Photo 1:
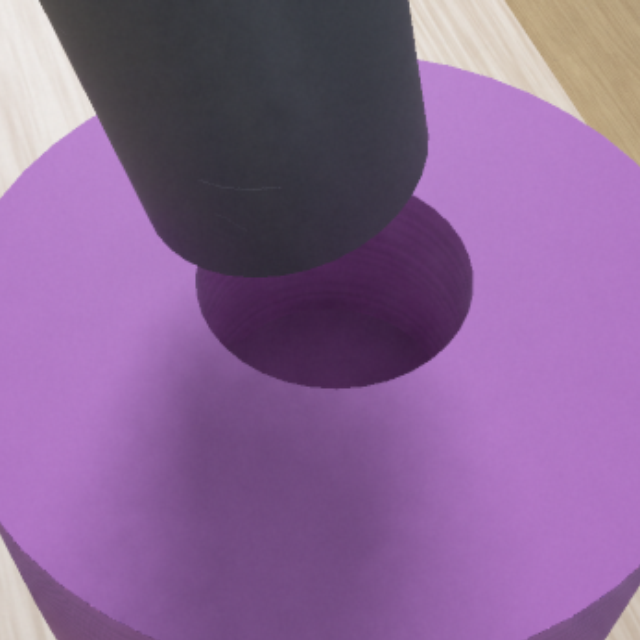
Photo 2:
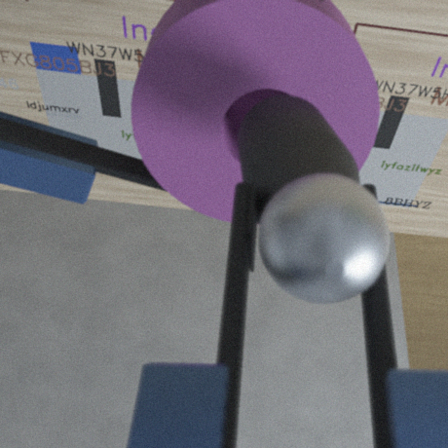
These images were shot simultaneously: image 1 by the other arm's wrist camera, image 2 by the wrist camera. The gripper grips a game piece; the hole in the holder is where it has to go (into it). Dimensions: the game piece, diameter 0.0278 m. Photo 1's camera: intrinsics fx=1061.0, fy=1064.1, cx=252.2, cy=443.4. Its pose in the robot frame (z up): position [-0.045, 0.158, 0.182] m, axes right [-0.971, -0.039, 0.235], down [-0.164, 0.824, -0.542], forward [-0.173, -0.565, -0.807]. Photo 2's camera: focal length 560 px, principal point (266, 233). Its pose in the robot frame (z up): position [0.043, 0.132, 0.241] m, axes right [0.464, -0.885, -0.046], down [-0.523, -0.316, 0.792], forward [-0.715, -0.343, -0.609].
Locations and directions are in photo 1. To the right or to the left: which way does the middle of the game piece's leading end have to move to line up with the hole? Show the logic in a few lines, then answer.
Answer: Leading end at (282, 162), hole at (333, 275)
Gap along the axis ≈ 13.3 mm
Pushed straight in, it lands at (284, 257)
Its miss has a component of 49.2 px to the left
Scale that way ≈ 9.5 px/mm
Offset = 49.2 / 9.5 = 5.2 mm
Answer: right

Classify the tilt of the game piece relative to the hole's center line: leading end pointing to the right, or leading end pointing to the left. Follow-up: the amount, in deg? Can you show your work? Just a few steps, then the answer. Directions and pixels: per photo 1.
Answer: Leading end at (282, 162)
10 mm back along its center line: (257, 82)
If it were straight, that would be at (281, 75)
The difference has a component of 23.6 px to the left
At about 11.42 px/mm, that's 23.6 / 11.42 = 2.1 mm
Its tail end leans asin(2.1 / 10) = 12° that way, so its leading end points to the right
Answer: right, 12°

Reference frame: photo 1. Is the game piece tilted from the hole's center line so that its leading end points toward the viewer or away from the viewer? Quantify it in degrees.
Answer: away, 4°

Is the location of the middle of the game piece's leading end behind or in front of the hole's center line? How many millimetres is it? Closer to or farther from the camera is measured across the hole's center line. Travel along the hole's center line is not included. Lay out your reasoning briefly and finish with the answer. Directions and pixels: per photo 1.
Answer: Photo 1: leading end at (282, 162), hole at (333, 275)
Photo 2: leading end at (283, 140), hole at (266, 131)
Let g be the gap along the axis, d the offset away from photo 1's camera, and s the offset to the right in photo 1
s ≈ -5.2 mm
In photo 1 it looks 10.4 mm out along the axis: 0.66 g + 0.75 d + 0.03 s = 10.4
In photo 2 it looks 4.8 mm across the axis (right is positive): 0.85 d - 0.53 s = 4.8
Solving: g = 13.3 mm, d = 2.4 mm
Answer: behind, 2.4 mm
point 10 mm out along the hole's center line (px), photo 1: (336, 205)
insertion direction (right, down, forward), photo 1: [0.04, 0.53, 0.85]
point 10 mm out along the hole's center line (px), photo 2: (267, 146)
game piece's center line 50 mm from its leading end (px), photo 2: (308, 202)
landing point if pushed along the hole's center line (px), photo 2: (280, 121)

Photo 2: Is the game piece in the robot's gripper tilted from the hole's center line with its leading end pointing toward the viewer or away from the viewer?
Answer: away

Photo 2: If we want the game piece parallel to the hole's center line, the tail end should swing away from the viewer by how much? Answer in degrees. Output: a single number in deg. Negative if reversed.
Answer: 12

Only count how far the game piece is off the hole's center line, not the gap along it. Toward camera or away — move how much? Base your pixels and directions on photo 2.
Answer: 2.9 mm away from the camera.
